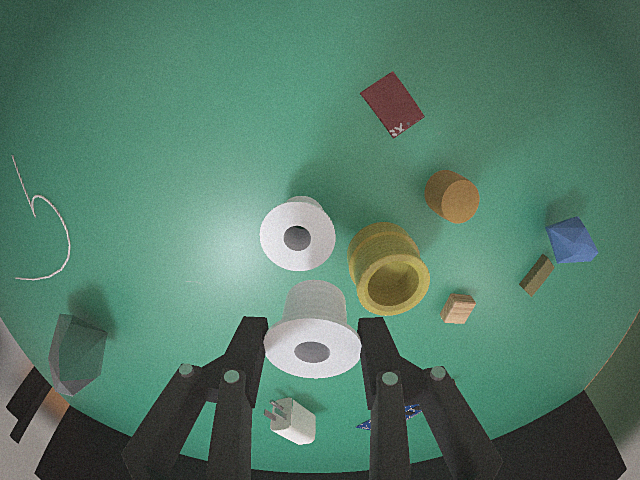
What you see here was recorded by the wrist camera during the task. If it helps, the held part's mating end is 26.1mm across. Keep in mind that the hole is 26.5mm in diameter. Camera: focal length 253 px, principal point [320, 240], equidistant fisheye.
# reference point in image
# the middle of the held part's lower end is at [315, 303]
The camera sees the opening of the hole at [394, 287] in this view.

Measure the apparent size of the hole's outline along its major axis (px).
54
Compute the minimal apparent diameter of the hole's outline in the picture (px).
41
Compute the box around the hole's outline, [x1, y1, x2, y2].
[368, 264, 420, 308]
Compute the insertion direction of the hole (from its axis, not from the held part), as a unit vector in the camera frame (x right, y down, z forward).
[0.01, -0.42, 0.91]
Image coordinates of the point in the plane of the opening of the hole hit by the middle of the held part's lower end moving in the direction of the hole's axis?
[315, 288]
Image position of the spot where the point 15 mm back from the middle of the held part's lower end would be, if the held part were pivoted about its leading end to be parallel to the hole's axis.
[314, 328]
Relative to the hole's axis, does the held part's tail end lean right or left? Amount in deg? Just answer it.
1.6° left
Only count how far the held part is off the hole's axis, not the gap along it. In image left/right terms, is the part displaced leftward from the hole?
Yes
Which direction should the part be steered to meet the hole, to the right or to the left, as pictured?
It should be steered to the right.
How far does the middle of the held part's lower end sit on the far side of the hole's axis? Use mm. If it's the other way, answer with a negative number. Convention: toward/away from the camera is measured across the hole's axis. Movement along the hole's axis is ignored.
-9.0
